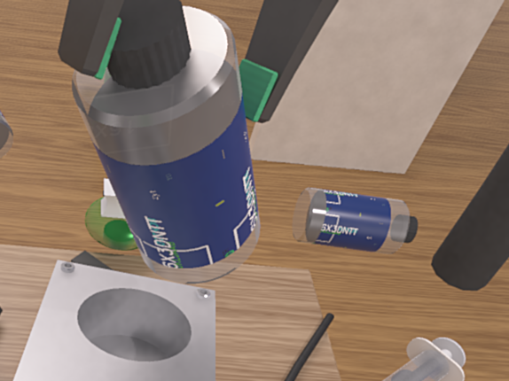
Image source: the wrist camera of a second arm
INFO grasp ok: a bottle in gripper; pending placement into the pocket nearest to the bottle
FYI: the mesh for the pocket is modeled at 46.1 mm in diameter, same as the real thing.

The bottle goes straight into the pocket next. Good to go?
Not yet. Tilt the bottle's back end 19° right and 28° away from the camera, pivoting on its leading end. Move the bottle 16 mm left and 10 mm towards the camera. Then slide it straight in.
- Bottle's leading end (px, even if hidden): [198, 234]
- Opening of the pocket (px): [134, 322]
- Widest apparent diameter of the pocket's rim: 116 px
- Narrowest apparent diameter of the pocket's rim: 70 px
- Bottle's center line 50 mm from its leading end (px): [172, 140]
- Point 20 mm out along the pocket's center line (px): [143, 281]
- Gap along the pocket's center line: 39 mm
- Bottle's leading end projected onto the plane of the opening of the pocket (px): [176, 317]
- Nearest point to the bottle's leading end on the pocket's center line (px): [153, 238]
